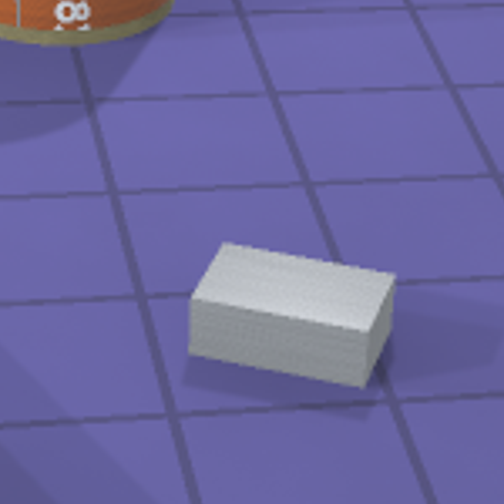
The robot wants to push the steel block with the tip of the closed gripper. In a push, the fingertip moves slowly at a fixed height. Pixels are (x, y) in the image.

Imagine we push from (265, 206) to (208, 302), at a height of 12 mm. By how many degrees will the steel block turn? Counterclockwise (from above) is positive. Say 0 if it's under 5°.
41

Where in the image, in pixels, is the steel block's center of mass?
(292, 314)
